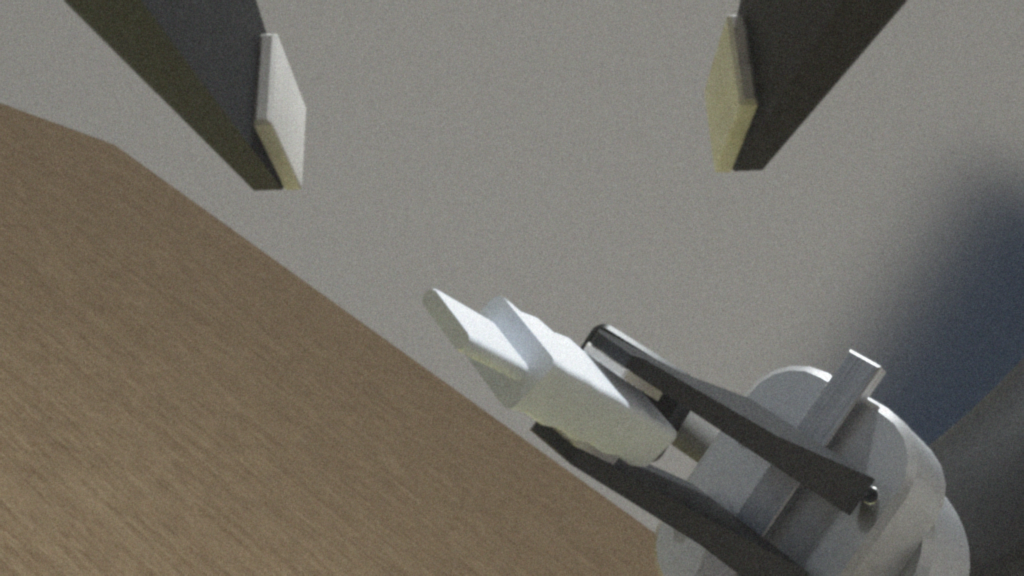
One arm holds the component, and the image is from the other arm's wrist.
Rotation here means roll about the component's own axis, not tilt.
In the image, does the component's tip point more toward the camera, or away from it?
Toward

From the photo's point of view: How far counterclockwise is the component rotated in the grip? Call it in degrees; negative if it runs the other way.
-12

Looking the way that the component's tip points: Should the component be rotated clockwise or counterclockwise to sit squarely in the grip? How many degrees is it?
12° clockwise
